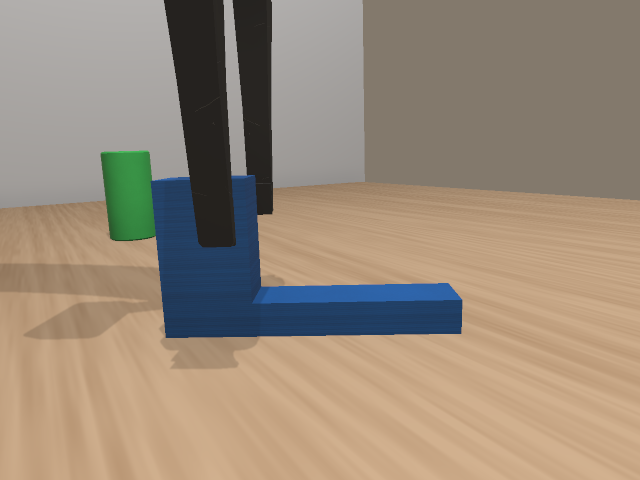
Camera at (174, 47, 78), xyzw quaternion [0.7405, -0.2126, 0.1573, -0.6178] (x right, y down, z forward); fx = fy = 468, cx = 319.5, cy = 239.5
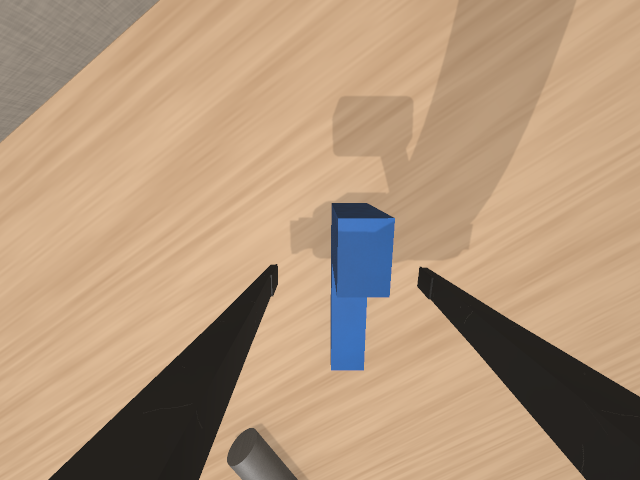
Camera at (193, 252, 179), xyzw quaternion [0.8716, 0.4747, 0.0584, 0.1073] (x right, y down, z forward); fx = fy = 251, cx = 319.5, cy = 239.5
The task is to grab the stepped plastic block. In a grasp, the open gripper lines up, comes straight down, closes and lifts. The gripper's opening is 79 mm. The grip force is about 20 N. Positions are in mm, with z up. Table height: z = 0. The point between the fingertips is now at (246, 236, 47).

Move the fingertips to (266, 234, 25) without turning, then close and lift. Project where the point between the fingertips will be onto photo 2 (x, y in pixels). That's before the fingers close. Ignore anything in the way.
(358, 288)

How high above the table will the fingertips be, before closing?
25 mm

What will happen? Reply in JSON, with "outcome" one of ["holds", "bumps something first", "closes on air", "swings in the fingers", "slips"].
{"outcome": "closes on air"}

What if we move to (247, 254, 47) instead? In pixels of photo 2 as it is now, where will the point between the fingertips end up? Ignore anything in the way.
(376, 259)

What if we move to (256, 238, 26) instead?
(355, 273)
